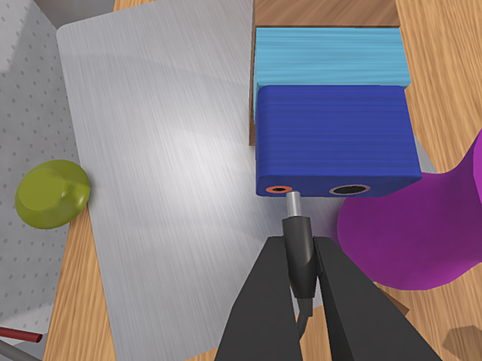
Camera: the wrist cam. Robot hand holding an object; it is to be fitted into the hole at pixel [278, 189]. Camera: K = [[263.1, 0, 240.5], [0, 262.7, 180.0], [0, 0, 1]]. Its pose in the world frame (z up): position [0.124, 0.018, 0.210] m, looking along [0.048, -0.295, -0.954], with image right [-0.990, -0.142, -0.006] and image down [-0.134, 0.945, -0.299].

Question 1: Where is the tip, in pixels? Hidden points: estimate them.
[292, 191]
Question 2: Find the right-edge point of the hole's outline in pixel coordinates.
[285, 189]
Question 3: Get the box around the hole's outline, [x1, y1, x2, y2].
[272, 187, 285, 191]
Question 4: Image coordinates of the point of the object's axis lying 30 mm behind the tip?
[301, 271]
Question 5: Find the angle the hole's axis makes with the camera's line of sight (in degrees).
75 deg
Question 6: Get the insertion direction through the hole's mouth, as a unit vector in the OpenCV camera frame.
[0.01, -0.95, 0.30]
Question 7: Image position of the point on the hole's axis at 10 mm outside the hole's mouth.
[279, 211]
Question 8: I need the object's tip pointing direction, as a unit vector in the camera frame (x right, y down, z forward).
[-0.05, -0.95, 0.30]
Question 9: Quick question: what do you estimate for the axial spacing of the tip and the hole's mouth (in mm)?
4.3 mm
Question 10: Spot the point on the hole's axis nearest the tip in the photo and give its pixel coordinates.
[279, 198]
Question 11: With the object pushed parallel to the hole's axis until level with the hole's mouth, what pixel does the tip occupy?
[292, 181]
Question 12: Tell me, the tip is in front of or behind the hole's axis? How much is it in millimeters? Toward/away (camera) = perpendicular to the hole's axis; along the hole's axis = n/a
in front, 11.8 mm
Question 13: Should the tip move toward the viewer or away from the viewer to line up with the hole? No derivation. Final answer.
away
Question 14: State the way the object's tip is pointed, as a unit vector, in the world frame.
[0.19, -0.98, 0.00]
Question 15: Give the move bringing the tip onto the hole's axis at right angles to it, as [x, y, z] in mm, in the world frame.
[3.6, 0.5, -12.6]
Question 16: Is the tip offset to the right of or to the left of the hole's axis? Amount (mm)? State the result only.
right, 5.7 mm
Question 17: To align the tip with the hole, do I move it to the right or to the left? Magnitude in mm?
left, 5.7 mm
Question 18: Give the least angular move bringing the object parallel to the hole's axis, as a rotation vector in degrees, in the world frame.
[0, 0, -3]
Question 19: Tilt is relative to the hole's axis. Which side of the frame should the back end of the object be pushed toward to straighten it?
Left
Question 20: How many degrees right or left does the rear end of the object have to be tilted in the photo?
3° left.
